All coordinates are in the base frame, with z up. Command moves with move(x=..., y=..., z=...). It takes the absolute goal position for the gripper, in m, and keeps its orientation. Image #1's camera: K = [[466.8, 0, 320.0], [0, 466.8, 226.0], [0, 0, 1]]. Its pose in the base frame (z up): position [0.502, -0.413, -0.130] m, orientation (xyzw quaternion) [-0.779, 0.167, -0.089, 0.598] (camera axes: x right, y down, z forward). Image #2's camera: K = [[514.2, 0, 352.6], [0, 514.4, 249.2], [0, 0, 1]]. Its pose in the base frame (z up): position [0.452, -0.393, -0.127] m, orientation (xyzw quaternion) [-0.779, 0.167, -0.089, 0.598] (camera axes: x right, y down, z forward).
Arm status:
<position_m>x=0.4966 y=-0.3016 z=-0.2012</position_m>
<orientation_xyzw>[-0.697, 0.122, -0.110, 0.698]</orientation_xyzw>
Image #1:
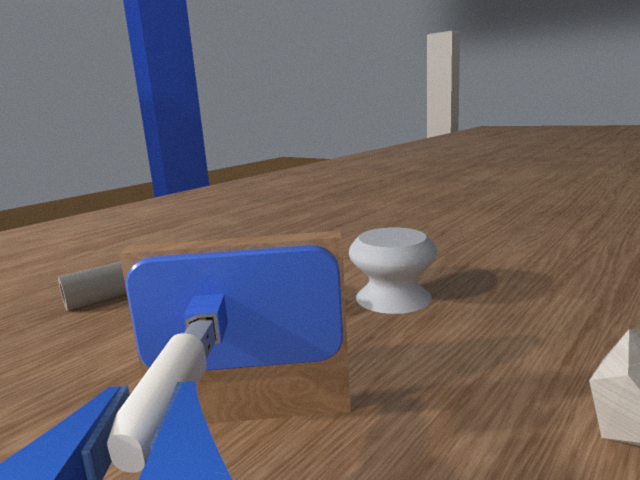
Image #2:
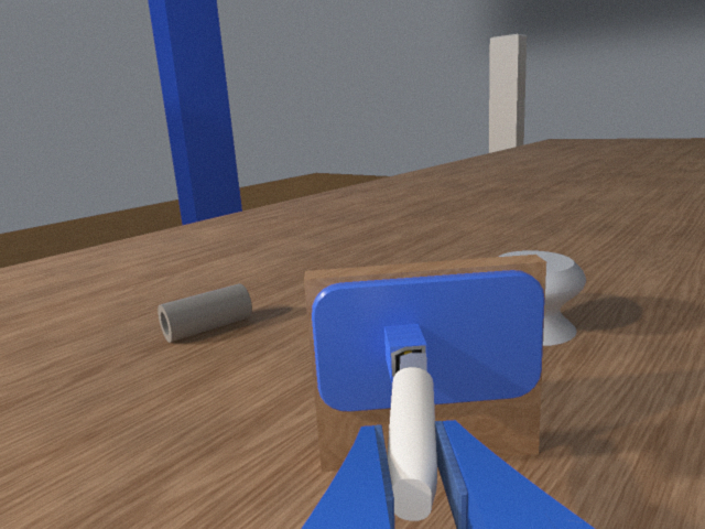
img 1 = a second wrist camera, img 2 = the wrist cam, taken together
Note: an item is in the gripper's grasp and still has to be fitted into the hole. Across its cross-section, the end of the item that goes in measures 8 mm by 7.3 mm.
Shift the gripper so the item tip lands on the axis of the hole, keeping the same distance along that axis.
move(x=0.4957, y=-0.3013, z=-0.2023)
